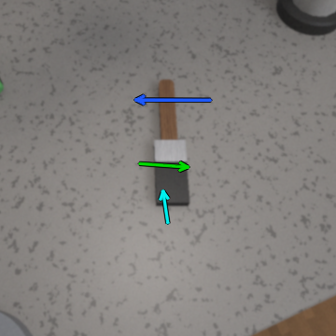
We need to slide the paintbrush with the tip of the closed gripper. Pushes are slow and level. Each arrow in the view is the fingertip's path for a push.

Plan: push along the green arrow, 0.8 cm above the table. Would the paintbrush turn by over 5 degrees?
Yes
